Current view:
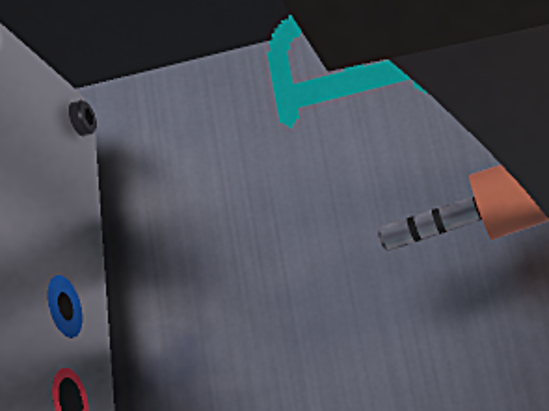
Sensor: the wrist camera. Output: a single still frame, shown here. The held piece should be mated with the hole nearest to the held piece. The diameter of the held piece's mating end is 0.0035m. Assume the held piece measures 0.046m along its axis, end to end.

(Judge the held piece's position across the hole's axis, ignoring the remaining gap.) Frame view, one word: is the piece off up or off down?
down

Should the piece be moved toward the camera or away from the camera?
toward the camera

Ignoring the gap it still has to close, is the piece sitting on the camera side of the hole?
No

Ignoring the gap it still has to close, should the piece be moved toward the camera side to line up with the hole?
Yes

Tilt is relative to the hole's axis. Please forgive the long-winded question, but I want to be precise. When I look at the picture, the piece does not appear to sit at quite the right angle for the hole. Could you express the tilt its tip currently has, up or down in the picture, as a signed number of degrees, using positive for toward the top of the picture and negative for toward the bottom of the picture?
-5°

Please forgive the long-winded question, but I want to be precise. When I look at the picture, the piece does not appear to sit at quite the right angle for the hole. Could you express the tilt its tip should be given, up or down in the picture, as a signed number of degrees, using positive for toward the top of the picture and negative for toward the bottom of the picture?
+5°

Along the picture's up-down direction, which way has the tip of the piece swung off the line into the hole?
Downward
